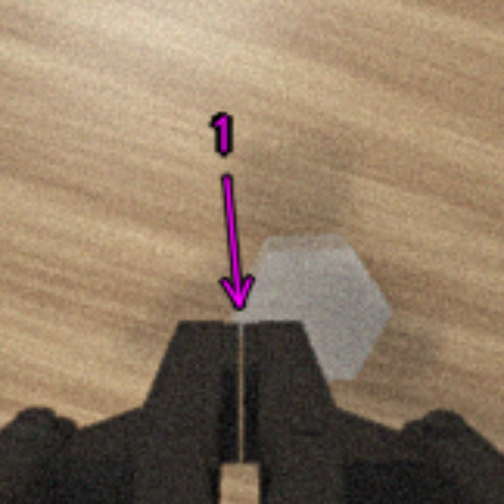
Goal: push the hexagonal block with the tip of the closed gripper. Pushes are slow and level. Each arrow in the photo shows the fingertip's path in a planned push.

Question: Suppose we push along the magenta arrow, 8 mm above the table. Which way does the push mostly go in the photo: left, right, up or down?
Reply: down

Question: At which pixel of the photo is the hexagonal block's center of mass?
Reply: (309, 307)

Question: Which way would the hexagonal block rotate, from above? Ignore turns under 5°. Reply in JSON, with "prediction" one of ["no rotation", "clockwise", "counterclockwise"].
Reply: {"prediction": "counterclockwise"}
